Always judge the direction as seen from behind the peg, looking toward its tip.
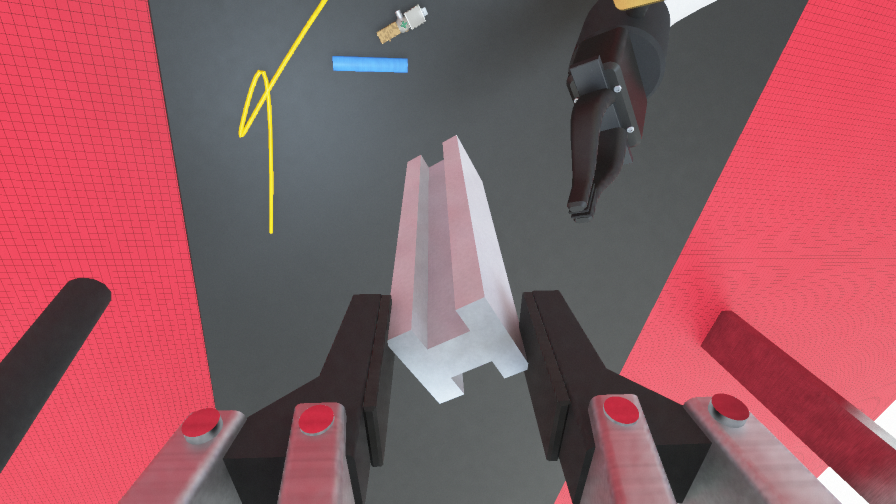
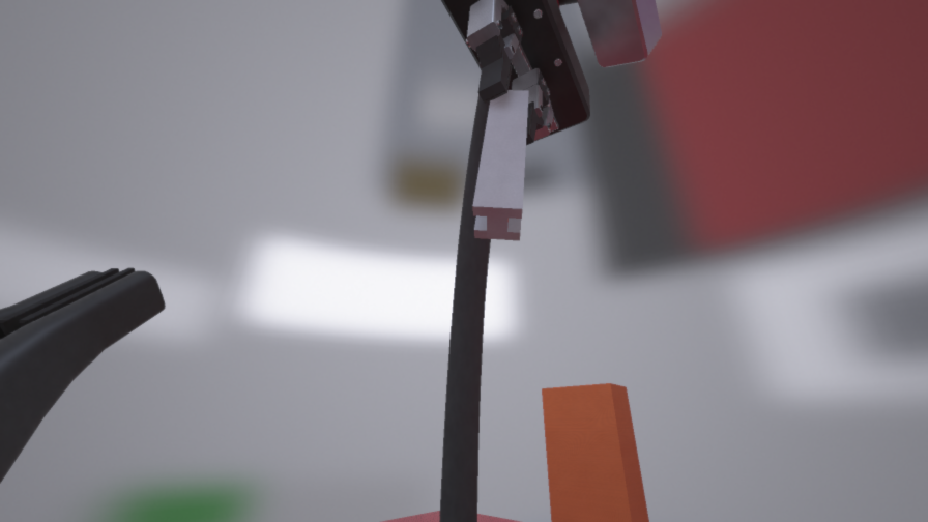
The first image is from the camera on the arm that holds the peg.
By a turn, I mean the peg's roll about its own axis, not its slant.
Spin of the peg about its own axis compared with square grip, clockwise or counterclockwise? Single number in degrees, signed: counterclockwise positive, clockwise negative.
29
